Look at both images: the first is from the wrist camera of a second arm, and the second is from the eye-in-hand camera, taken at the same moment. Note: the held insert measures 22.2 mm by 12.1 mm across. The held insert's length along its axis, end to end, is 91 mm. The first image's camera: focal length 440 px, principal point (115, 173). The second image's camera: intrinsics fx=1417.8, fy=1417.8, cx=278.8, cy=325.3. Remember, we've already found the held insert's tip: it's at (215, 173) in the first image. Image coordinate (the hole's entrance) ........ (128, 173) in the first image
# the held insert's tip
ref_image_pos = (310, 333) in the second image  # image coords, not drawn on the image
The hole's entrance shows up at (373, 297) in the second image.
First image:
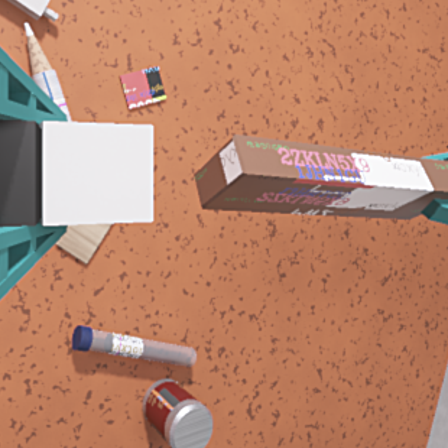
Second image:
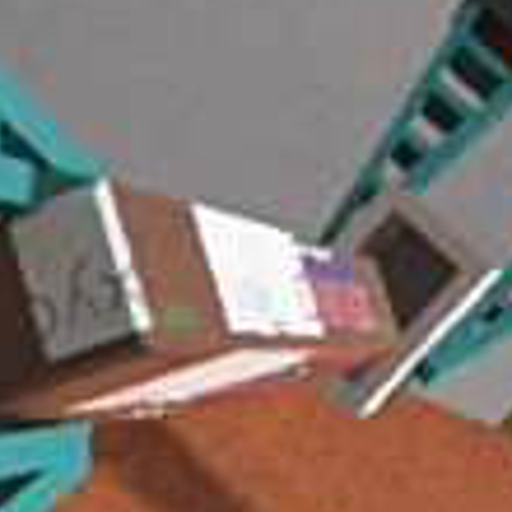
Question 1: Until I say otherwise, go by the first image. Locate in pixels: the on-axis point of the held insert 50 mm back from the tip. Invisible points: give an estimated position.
(346, 184)

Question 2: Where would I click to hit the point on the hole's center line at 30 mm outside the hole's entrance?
(233, 173)

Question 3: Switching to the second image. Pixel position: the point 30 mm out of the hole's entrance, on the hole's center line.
(346, 293)

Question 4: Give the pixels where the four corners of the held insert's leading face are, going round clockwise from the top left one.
(225, 319), (372, 268), (398, 347), (249, 396)

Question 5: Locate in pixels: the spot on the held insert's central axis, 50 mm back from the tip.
(183, 327)

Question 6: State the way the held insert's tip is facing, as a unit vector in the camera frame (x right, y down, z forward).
[0.26, 0.02, 0.96]

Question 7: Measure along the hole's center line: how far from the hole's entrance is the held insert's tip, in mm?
29 mm

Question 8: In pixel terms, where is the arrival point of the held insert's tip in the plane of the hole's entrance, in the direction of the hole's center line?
(341, 331)

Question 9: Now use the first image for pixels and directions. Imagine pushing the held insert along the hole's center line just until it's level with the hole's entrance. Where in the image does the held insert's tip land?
(118, 173)

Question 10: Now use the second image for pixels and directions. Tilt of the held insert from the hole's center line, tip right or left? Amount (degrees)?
Right, 5°

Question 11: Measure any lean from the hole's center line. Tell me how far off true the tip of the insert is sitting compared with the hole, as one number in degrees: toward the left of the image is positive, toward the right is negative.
-5°

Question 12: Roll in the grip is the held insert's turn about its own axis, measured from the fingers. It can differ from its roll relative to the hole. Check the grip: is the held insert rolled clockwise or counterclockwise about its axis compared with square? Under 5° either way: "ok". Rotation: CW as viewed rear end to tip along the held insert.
Counterclockwise

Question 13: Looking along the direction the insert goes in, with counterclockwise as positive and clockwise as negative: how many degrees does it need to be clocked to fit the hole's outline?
29°

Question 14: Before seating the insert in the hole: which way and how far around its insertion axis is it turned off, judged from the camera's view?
clockwise 29°

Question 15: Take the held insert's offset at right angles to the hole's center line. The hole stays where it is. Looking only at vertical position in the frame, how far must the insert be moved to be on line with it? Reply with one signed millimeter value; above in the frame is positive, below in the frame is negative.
+5 mm

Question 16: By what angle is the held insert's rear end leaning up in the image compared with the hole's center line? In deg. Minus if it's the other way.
1

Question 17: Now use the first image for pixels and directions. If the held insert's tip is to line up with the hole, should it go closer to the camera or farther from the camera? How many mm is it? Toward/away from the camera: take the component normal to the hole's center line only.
Closer, 7 mm

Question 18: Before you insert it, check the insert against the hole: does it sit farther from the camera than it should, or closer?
Farther
